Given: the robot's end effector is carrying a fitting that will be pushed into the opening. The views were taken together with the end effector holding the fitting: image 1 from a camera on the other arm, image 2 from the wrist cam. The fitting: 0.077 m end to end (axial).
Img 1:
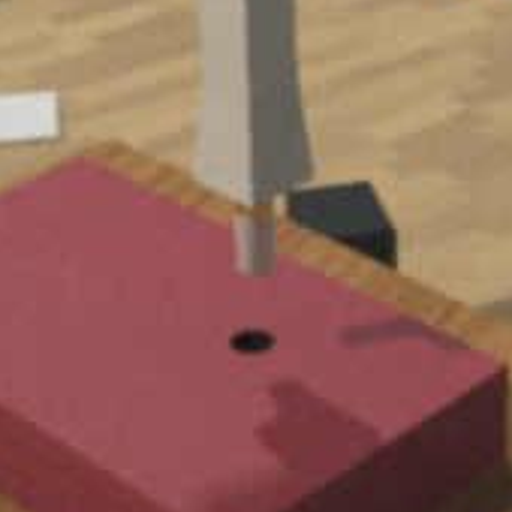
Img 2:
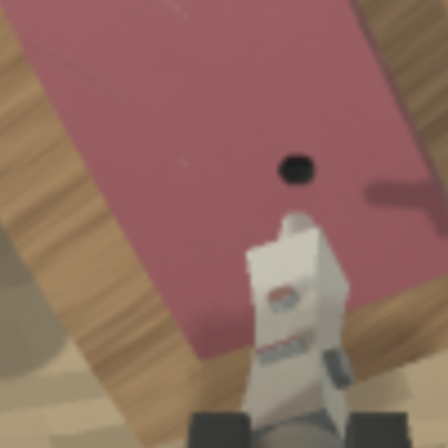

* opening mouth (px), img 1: (252, 341)
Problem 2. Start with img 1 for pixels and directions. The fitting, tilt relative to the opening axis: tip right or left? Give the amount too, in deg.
0 degrees
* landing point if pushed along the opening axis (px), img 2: (297, 185)
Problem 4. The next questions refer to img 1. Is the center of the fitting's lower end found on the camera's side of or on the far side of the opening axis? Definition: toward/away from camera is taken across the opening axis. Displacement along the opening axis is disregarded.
camera's side
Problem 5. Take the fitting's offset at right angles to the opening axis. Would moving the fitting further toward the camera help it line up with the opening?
No
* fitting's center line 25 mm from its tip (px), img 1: (249, 48)
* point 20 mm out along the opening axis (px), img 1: (246, 176)
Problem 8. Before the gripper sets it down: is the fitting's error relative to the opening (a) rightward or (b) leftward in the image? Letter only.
a
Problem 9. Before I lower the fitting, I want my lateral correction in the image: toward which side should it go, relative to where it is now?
The left.
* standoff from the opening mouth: 10 mm
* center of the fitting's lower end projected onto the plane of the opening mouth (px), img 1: (260, 352)
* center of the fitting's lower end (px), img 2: (297, 225)
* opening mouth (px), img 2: (297, 170)
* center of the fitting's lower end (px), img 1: (257, 267)
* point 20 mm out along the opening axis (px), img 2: (297, 248)
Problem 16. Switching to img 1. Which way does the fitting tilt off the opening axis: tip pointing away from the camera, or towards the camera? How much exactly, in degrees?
0 degrees
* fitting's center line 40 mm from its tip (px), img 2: (298, 431)
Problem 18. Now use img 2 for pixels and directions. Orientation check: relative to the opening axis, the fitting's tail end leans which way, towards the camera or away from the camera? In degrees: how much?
0 degrees
